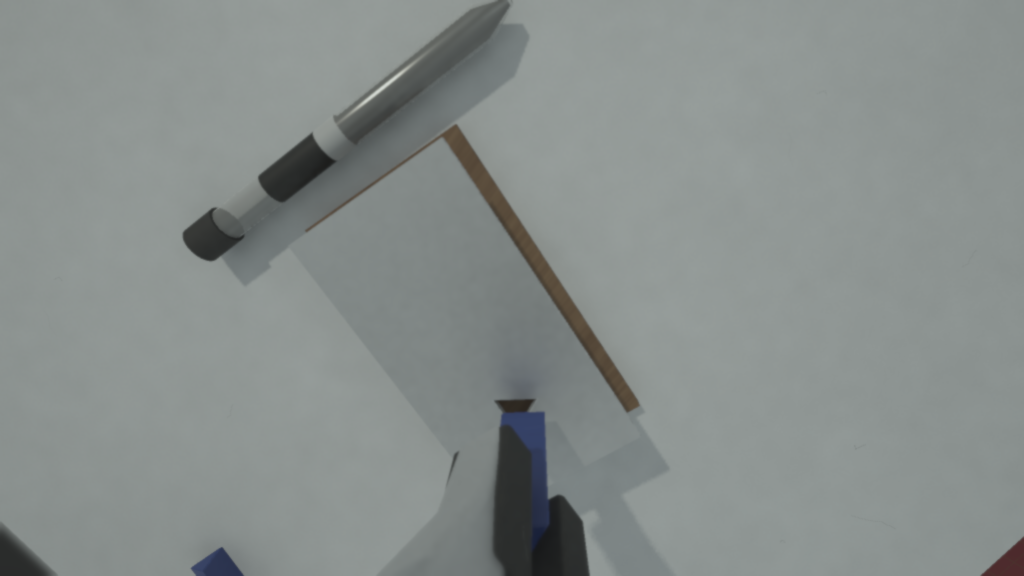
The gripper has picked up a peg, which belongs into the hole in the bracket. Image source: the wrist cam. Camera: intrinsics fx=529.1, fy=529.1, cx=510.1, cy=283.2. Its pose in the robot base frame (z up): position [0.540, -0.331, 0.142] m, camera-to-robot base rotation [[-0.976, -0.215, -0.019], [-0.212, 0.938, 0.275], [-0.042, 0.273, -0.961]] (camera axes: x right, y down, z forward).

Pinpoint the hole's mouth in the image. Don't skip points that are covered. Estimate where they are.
(515, 411)
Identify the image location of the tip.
(523, 422)
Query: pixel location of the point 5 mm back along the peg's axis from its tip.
(523, 433)
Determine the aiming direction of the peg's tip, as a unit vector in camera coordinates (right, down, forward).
[0.04, -0.27, 0.96]
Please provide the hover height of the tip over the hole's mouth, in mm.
4.4 mm
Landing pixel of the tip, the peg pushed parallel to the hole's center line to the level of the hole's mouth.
(524, 413)
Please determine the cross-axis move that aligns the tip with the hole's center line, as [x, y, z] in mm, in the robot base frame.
[2.2, -0.1, 0.0]
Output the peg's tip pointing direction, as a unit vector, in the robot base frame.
[0.00, 0.00, -1.00]
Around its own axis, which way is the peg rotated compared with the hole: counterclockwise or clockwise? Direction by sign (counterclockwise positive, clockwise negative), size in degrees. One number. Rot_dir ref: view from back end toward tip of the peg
1
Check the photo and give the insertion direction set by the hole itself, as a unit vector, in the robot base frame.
[0.00, 0.00, -1.00]
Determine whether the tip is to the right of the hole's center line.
Yes
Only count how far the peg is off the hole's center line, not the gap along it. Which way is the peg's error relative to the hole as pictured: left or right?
Right
